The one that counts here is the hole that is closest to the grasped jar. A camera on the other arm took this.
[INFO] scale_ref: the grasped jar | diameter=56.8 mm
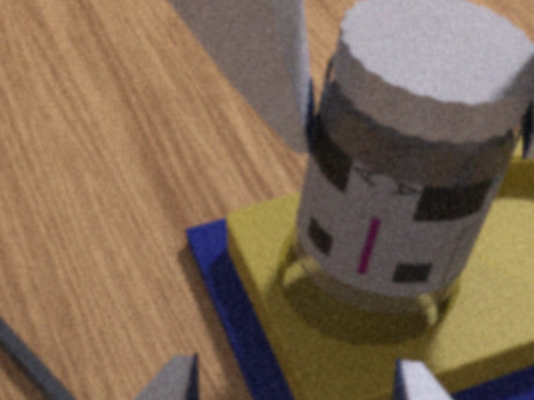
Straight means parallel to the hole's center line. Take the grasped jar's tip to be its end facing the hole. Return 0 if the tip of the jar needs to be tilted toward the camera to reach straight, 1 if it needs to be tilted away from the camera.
1
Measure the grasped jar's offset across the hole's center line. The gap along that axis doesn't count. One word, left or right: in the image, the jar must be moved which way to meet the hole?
left
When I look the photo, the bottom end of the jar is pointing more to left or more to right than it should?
left
